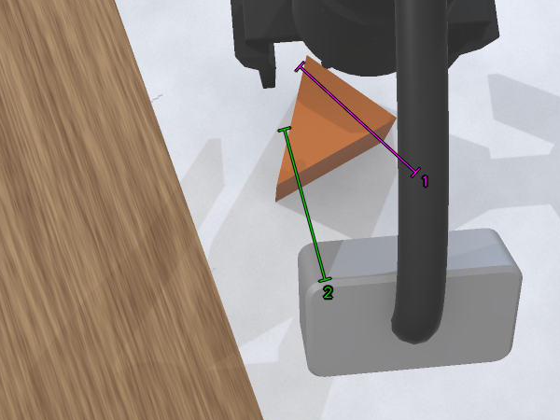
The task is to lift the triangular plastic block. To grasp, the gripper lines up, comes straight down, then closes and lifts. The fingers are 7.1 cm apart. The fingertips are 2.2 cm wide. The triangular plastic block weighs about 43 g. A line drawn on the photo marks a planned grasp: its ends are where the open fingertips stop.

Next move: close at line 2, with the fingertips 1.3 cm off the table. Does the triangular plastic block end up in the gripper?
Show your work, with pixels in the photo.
Open fingertips: (284, 129) and (325, 279)
Way in: a finger hits the triangular plastic block at (293, 111).
Answer: No
